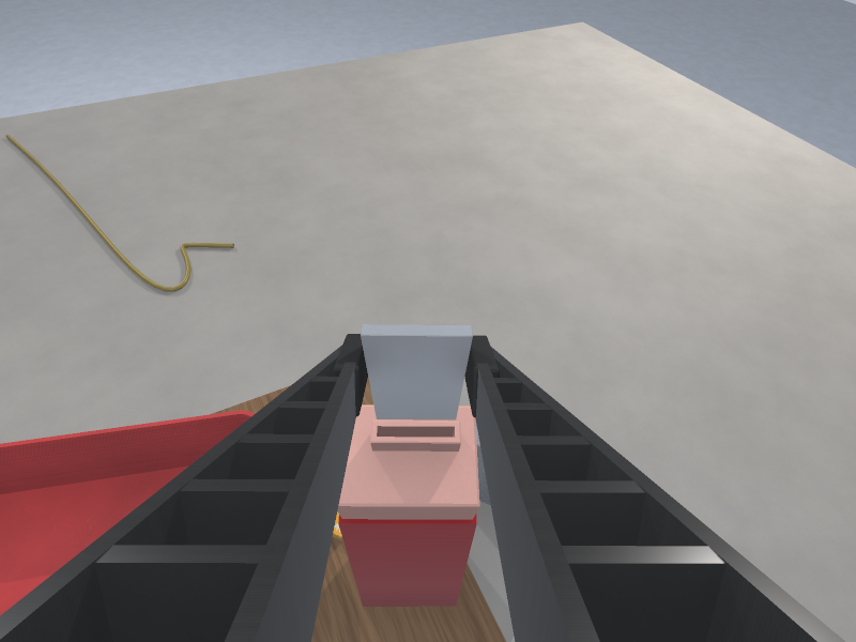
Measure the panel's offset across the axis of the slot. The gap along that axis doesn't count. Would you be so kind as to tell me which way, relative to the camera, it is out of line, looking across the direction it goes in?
Away from the camera
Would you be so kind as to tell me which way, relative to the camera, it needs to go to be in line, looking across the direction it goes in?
Toward the camera
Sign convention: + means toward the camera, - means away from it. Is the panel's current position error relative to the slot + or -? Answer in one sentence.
The error is -.
